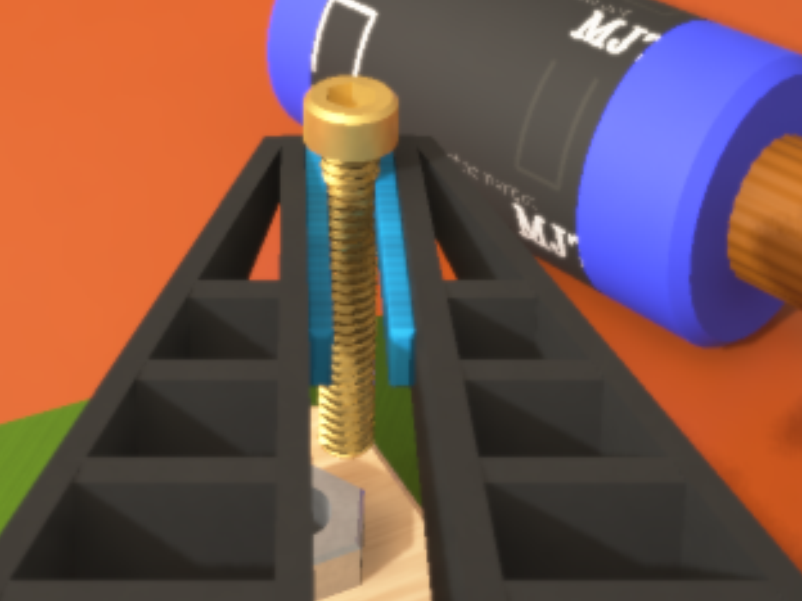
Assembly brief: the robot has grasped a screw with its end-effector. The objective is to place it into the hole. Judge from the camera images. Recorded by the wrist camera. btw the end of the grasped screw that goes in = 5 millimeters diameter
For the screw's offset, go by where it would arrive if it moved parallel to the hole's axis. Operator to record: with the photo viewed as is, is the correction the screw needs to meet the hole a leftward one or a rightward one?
Leftward
